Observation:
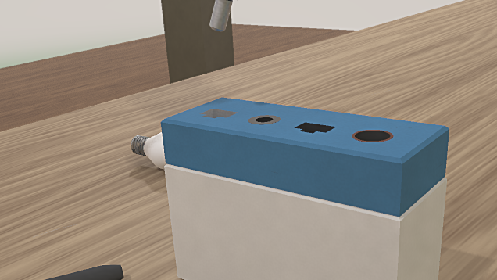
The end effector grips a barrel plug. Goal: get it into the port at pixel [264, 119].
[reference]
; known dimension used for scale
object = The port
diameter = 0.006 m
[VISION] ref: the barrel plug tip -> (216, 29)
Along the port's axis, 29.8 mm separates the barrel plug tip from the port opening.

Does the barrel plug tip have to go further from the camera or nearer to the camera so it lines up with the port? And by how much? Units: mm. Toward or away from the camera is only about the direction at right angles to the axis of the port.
Nearer, 6.7 mm
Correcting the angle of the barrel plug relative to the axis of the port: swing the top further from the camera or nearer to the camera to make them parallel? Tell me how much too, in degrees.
Further, 3°
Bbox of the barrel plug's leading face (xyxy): [211, 27, 222, 31]
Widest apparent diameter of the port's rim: 18 px
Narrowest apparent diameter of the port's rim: 5 px
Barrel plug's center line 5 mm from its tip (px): (220, 14)
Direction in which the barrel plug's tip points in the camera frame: [-0.26, 0.85, 0.45]
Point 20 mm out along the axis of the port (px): (261, 60)
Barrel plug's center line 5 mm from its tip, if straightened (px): (215, 13)
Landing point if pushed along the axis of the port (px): (223, 117)
